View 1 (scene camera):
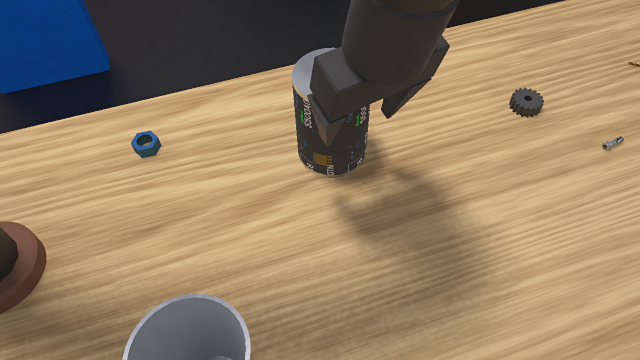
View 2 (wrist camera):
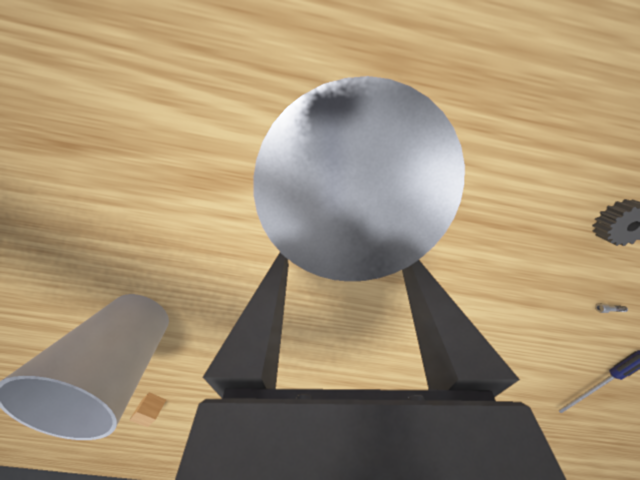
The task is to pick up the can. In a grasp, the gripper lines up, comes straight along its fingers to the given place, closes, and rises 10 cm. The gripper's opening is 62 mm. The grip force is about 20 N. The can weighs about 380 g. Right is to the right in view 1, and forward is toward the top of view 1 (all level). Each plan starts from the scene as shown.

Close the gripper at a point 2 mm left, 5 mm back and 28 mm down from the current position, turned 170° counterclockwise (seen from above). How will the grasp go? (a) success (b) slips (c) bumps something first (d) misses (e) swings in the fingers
c

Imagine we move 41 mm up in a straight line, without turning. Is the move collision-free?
Yes

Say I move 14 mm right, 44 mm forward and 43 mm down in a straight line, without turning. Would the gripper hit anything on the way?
Yes.
